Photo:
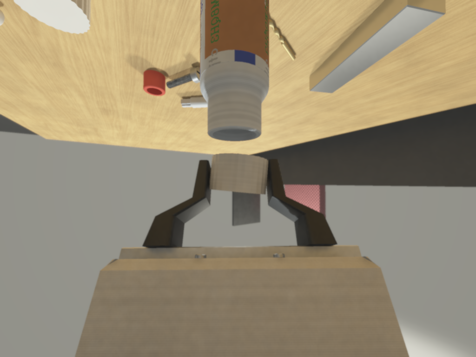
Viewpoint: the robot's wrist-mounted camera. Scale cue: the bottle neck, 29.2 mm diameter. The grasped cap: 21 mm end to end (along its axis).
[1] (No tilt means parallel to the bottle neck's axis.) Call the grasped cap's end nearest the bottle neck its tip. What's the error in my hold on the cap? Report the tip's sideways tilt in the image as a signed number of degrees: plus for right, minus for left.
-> 5°

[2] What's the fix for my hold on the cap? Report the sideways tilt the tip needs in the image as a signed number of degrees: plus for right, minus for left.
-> -5°

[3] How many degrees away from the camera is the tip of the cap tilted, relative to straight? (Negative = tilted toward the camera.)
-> 3°

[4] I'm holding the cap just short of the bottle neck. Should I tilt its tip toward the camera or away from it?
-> Toward the camera.

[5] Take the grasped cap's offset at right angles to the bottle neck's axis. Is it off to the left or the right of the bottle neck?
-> right

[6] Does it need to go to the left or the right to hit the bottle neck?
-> left

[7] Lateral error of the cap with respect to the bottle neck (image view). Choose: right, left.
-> Right

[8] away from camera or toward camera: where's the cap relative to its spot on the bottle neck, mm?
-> away from camera, 19.1 mm

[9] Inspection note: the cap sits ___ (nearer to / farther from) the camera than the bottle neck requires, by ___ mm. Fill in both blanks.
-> Farther from, 19.1 mm
